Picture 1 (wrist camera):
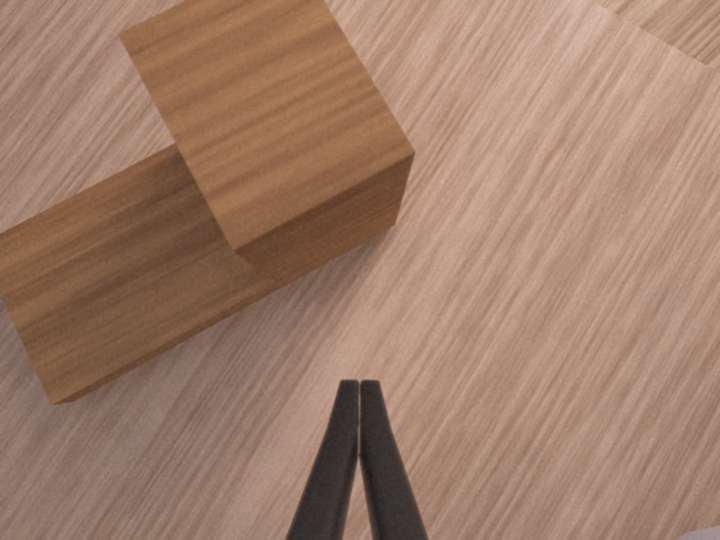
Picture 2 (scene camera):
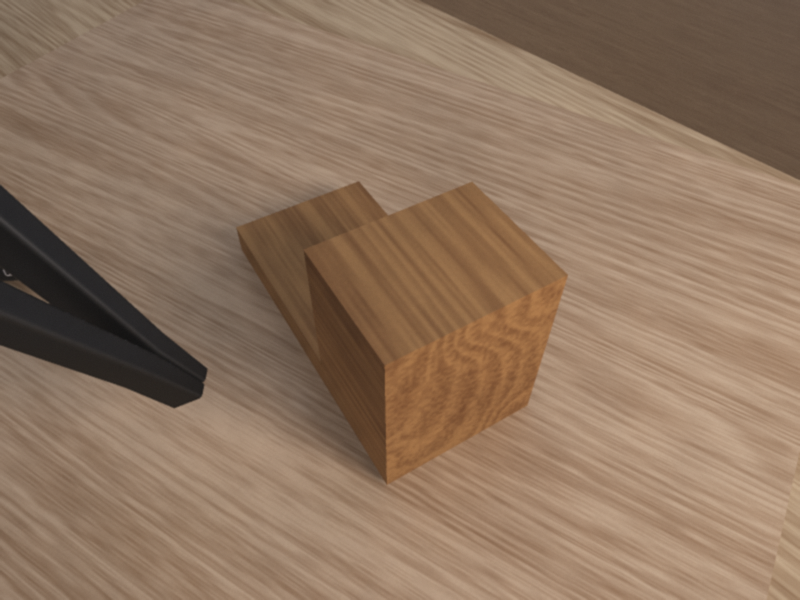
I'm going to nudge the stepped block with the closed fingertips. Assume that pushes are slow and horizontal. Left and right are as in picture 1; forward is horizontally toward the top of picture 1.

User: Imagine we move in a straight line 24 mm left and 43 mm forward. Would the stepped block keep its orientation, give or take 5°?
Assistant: Yes
